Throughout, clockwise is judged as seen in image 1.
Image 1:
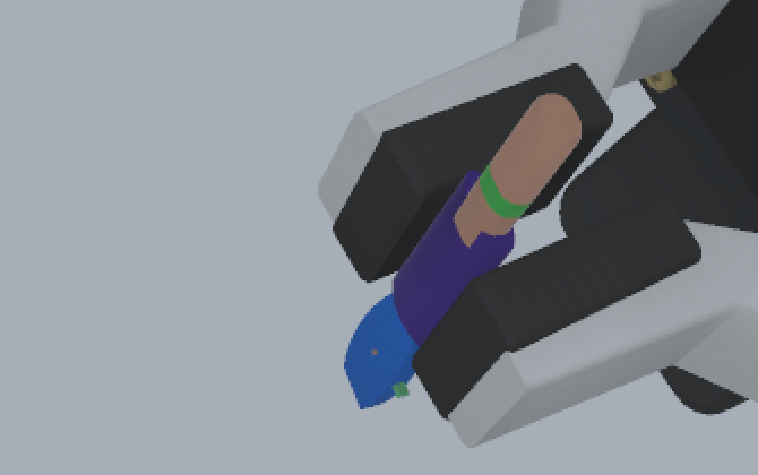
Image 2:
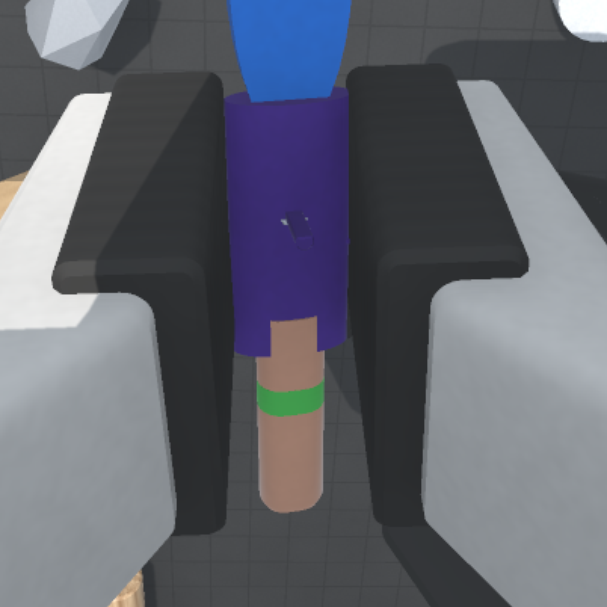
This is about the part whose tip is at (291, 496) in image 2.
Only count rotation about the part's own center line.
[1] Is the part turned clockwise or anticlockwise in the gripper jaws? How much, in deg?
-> Clockwise, 10°
